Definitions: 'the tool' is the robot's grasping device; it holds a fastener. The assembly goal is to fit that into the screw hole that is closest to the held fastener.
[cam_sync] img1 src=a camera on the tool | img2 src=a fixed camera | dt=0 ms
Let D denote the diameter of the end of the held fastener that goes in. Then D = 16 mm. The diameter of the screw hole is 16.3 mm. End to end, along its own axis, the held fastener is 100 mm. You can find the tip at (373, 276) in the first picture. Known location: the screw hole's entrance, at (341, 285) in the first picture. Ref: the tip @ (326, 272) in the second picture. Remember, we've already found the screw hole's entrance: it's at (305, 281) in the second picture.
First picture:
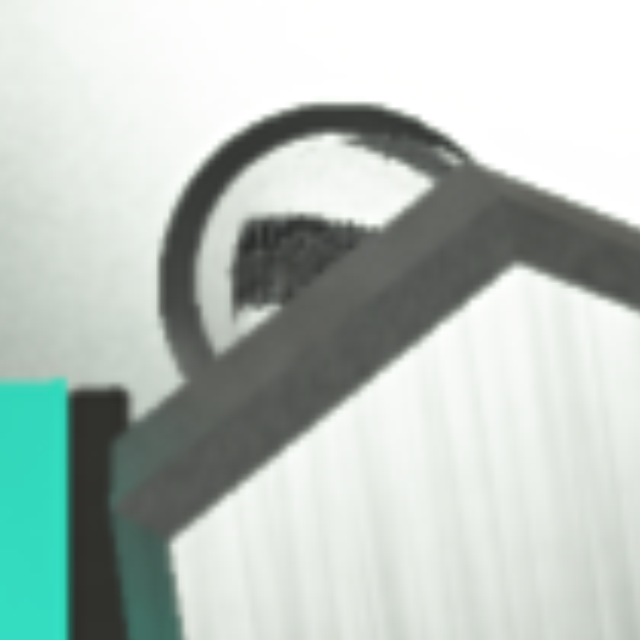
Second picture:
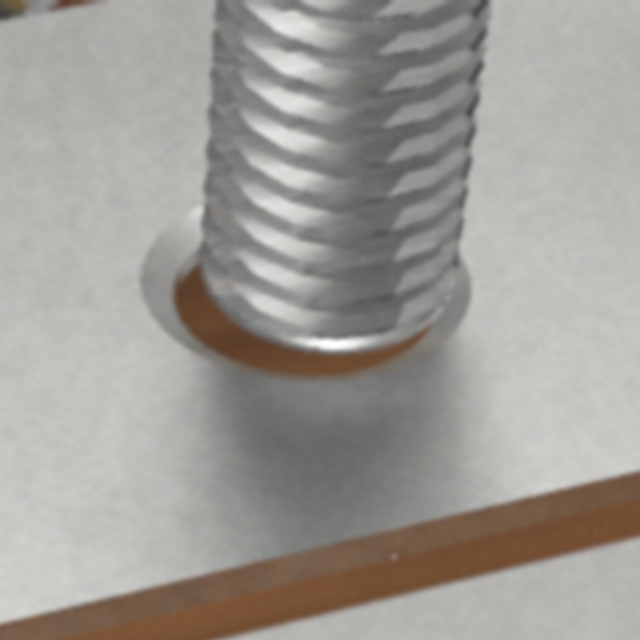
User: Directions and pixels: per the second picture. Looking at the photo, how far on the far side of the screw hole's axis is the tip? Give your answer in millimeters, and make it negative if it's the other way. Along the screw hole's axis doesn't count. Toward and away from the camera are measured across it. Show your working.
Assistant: Tip at (326, 272), screw hole at (305, 281)
Gap along the axis ≈ 1.8 mm
Pushed straight in, it lands at (325, 297)
Its miss has a component of 14.6 px toward the camera
Scale that way ≈ 9.58 px/mm
Offset = 14.6 / 9.58 = 1.5 mm
Answer: -1.5
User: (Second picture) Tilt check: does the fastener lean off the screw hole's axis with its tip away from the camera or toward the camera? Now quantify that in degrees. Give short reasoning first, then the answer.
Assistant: Tip at (326, 272)
10 mm back along its center line: (339, 142)
If it were straight, that would be at (334, 131)
The difference has a component of 9.7 px toward the camera
At about 9.45 px/mm, that's 9.7 / 9.45 = 1.0 mm
Its back end leans asin(1.0 / 10) = 6° that way, so its tip points away from the camera
Answer: 6 degrees away
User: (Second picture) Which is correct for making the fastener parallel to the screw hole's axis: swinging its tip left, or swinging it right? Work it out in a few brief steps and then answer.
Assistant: Tip at (326, 272)
10 mm back along its center line: (339, 142)
If it were straight, that would be at (334, 131)
The difference has a component of 5.3 px right
At about 17.12 px/mm, that's 5.3 / 17.12 = 0.3 mm
Its back end leans asin(0.3 / 10) = 2° that way, so its tip points left
Answer: Right
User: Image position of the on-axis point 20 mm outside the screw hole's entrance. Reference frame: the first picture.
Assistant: (319, 336)
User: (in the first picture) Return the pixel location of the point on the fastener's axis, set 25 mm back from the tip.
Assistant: (404, 339)
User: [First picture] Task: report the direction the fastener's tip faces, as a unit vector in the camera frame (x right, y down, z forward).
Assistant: [-0.02, 0.05, 1.00]
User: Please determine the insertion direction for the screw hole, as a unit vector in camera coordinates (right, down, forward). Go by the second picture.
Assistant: [-0.02, 0.73, 0.68]
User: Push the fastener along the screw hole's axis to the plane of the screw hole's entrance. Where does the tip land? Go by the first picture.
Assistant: (375, 272)
